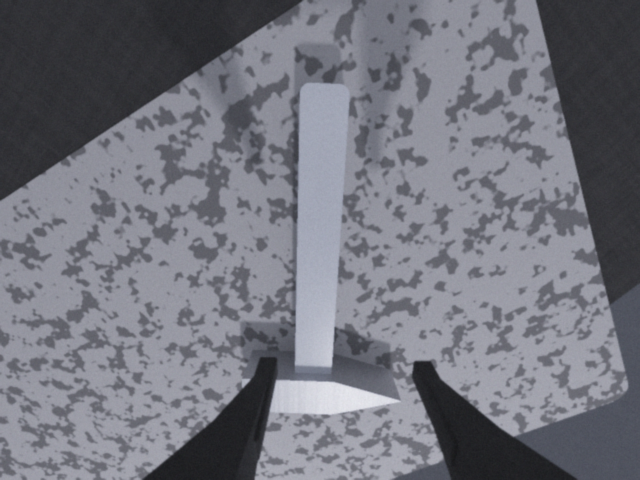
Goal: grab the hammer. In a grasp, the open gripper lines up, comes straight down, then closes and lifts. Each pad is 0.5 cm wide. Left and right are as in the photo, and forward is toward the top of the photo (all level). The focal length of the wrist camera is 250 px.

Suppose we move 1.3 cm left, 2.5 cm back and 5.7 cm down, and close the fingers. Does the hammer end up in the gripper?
Yes.
